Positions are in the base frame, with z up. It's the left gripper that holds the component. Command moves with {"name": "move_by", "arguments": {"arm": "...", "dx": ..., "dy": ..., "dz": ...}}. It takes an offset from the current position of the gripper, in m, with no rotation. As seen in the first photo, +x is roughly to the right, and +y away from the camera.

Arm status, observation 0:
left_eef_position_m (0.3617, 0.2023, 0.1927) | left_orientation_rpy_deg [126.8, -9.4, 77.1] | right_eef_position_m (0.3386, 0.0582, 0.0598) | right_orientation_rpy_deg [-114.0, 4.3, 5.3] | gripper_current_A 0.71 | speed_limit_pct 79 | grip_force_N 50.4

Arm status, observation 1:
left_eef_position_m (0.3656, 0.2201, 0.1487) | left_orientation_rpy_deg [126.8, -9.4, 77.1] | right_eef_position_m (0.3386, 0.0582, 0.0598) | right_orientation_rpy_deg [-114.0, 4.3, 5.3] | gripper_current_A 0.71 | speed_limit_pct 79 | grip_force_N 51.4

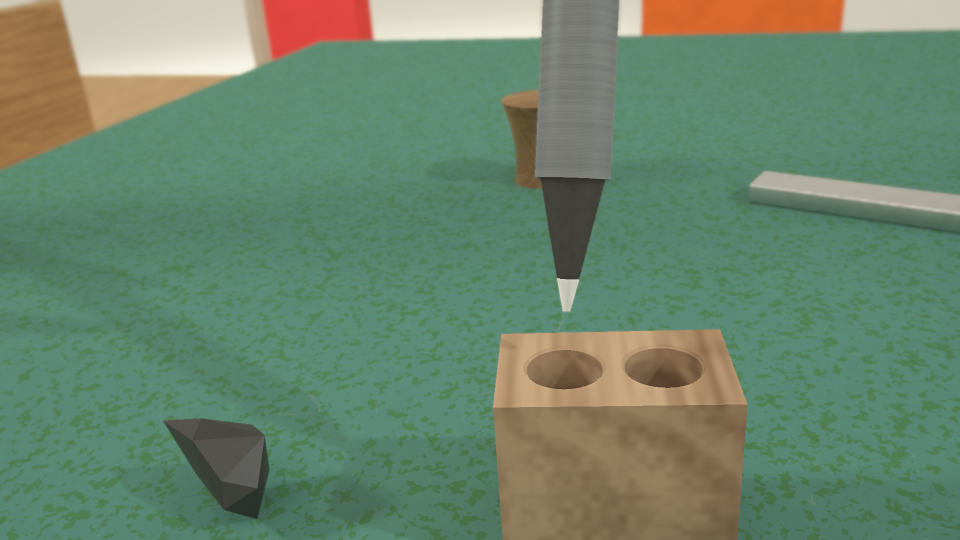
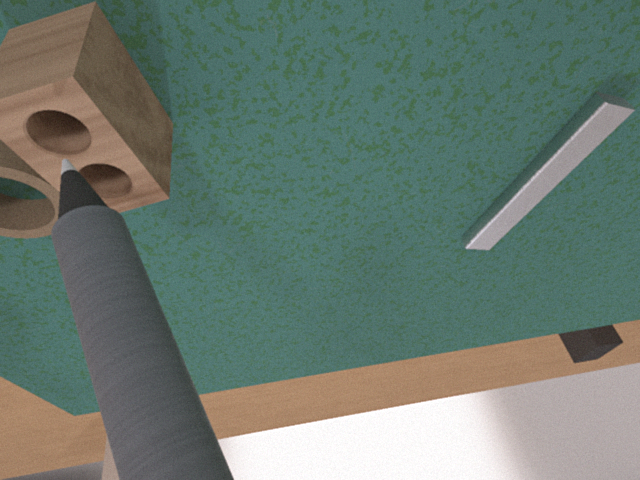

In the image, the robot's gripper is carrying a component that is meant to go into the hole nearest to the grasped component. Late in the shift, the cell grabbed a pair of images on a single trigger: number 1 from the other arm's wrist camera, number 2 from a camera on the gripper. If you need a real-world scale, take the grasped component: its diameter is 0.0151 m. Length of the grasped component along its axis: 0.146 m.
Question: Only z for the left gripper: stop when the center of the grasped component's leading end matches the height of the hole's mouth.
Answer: {"name": "move_by", "arguments": {"arm": "left", "dx": 0.0000, "dy": 0.0000, "dz": -0.0110}}
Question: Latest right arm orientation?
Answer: [-114.0, 4.3, 5.3]
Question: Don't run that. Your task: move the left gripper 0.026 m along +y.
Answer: {"name": "move_by", "arguments": {"arm": "left", "dx": 0.0000, "dy": 0.0260, "dz": 0.0000}}
